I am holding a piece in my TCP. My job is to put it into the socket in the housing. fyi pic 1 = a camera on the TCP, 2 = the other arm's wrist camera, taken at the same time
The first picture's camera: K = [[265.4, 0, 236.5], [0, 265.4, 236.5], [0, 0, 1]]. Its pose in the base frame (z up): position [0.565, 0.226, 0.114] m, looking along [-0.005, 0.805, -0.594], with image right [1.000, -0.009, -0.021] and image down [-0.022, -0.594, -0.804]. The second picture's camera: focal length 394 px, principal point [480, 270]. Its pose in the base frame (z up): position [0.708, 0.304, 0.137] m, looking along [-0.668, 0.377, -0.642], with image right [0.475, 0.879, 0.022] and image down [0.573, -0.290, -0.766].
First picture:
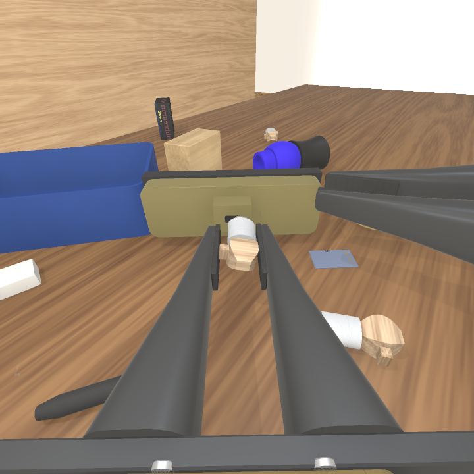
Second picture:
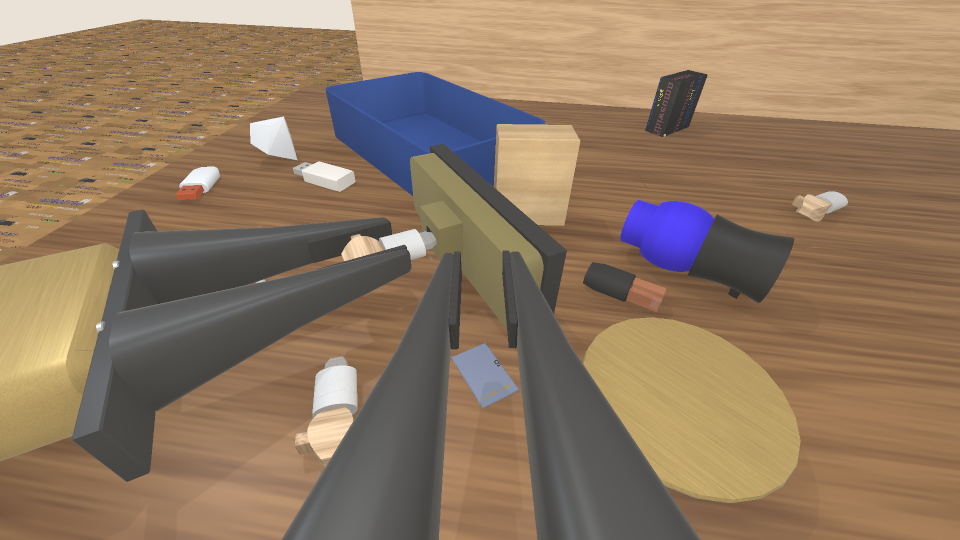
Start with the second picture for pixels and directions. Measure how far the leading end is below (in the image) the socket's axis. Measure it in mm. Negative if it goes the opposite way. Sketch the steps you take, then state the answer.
Leading end at [434, 238], socket at [430, 233]
Gap along the axis ≈ 0.2 mm
Pushed straight in, it lands at [434, 238]
Its miss has a component of 5.5 px down in the image
Scale that way ≈ 2.13 px/mm
Offset = 5.5 / 2.13 = 2.6 mm
=> 2.6

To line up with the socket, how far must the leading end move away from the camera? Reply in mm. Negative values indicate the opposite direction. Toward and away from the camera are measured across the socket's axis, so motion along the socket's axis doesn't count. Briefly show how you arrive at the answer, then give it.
The second picture: leading end at [434, 238], socket at [430, 233]
The first picture: leading end at [241, 218], socket at [232, 219]
Let g be the gap along the axis, d the offset away from the second picture's camera, and s the offset downward in the second picture
s ≈ 2.6 mm
In the second picture it looks -1.1 mm out along the axis: 0.96 g + 0.29 d = -1.1
In the first picture it looks 5.1 mm across the axis (right is positive): -0.78 d + 0.63 s = 5.1
Solving: g = 0.2 mm, d = -4.4 mm
=> 4.4

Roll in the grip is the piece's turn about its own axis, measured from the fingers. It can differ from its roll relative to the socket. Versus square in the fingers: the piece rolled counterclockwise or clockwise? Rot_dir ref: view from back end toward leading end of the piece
Clockwise
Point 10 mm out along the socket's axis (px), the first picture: [232, 228]
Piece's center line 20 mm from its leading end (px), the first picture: [242, 238]
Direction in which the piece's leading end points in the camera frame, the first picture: [-0.01, -0.59, 0.80]
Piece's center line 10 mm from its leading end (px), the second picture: [413, 243]
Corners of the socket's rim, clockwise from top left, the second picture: [426, 224], [433, 234], [434, 242], [426, 233]
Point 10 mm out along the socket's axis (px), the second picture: [410, 239]
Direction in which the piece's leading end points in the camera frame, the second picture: [0.88, -0.29, 0.38]
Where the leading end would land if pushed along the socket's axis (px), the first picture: [241, 218]
